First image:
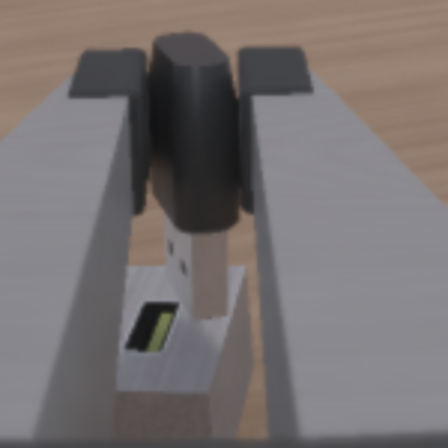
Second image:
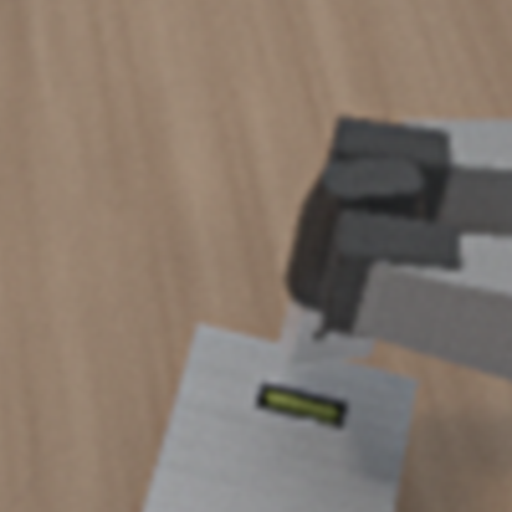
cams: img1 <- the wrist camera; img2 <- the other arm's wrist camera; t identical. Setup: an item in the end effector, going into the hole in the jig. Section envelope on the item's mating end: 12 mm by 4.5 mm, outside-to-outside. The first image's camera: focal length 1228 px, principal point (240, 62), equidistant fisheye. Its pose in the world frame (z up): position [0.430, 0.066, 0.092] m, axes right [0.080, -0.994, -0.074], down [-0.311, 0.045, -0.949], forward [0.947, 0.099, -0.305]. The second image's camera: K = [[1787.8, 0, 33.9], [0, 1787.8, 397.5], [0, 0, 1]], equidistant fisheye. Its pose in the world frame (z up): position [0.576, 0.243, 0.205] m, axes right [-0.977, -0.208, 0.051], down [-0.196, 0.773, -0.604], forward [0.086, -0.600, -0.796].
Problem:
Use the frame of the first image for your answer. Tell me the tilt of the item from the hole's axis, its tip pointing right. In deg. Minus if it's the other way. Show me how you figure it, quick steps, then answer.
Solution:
Tip at (196, 296)
30 mm back along its center line: (190, 61)
If it were straight, that would be at (173, 61)
The difference has a component of 16.9 px right
At about 8.9 px/mm, that's 16.9 / 8.9 = 1.9 mm
Its back end leans asin(1.9 / 30) = 4° that way, so its tip points left
Final answer: -4
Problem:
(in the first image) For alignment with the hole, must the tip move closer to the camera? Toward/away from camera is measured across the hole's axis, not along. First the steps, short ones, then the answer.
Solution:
The first image: tip at (196, 296), hole at (152, 326)
The second image: tip at (324, 349), hole at (301, 405)
Let g be the gap along the axis, d the offset away from the first image's camera, and s the offset to the right in the first image
s ≈ 5.8 mm
In the first image it looks 3.0 mm out along the axis: 0.87 g + 0.49 d - 0.01 s = 3.0
In the second image it looks 1.0 mm across the axis (right is positive): -0.96 d - 0.28 s = 1.0
Solving: g = 5.1 mm, d = -2.7 mm
Final answer: no
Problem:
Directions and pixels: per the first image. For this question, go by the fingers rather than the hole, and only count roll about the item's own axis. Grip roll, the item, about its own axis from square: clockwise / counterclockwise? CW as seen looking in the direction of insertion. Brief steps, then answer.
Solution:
Across its tip, its midline runs from (178, 299) to (214, 293)
Square in the fingers, that would run from (178, 296) to (215, 296)
So it's rolled about 17° counterclockwise
Final answer: counterclockwise
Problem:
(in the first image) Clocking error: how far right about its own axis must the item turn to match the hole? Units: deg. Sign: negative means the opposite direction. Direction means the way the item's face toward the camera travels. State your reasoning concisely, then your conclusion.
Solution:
Across its tip, its midline runs from (178, 299) to (214, 293)
Matched to the hole, that would run from (178, 295) to (215, 297)
So it's rolled about 27° right
Final answer: -27
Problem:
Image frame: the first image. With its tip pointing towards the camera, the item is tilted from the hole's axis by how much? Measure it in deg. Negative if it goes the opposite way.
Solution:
-1
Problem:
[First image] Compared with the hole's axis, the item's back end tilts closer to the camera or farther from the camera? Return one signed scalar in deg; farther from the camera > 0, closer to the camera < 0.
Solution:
-1
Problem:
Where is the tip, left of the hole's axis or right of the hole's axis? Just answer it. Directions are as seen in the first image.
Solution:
right
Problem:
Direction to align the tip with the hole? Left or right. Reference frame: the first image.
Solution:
left
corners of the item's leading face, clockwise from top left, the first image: (165, 277), (200, 271), (229, 316), (193, 323)
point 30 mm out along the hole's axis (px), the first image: (126, 101)
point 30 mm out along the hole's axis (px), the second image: (342, 257)
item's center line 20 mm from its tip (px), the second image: (354, 243)
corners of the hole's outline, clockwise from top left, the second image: (260, 380), (349, 403), (343, 431), (253, 408)
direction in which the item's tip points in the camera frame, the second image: [-0.07, 0.65, 0.76]
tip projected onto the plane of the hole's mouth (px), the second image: (318, 372)
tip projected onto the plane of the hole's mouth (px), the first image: (200, 332)
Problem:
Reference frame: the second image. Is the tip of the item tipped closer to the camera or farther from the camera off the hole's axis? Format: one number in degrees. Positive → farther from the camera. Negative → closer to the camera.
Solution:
-4
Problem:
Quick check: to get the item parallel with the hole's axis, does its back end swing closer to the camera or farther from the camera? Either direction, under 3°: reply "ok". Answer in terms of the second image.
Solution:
closer
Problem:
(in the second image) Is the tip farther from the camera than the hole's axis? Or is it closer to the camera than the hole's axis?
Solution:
farther
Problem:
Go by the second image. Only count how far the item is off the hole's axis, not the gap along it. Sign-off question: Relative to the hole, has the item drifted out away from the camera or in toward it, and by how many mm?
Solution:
Out away from the camera, 6.3 mm
